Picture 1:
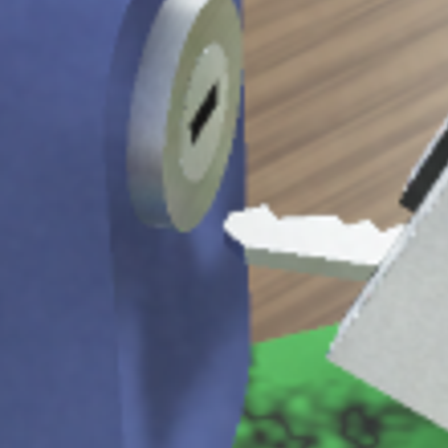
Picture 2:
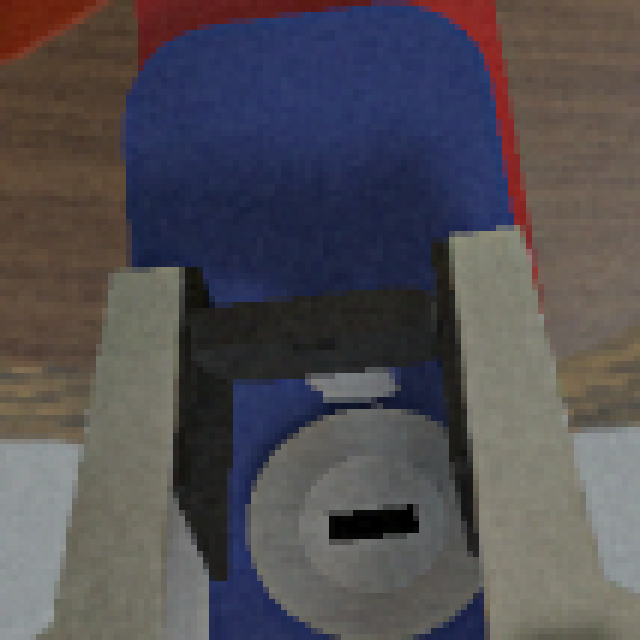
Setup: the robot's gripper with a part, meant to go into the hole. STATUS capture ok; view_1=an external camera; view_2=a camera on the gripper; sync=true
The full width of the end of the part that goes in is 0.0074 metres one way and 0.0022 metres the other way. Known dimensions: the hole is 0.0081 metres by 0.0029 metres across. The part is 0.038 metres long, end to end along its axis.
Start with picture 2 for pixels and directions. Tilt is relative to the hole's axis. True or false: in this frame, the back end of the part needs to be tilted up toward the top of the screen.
True

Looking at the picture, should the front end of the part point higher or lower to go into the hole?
lower

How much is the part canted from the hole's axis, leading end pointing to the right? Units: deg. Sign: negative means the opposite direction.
1.0

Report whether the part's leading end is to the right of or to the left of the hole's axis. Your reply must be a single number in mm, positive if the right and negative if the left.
-0.8

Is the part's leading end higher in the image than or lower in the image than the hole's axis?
Higher

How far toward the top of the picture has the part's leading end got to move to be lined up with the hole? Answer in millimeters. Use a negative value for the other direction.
-13.0
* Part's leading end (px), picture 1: (227, 229)
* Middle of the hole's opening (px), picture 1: (204, 112)
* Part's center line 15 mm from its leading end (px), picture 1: (373, 250)
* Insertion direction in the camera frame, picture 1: [-0.96, -0.20, 0.20]
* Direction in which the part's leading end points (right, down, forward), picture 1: [-0.97, -0.16, 0.21]
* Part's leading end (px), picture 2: (361, 388)
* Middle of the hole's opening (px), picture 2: (373, 523)
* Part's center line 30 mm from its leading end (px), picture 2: (318, 336)
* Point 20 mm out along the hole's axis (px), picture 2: (351, 501)
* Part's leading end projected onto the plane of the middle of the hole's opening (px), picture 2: (363, 392)
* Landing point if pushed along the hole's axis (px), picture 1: (206, 225)

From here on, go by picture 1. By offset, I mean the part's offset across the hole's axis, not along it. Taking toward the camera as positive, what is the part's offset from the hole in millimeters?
-7.5 mm
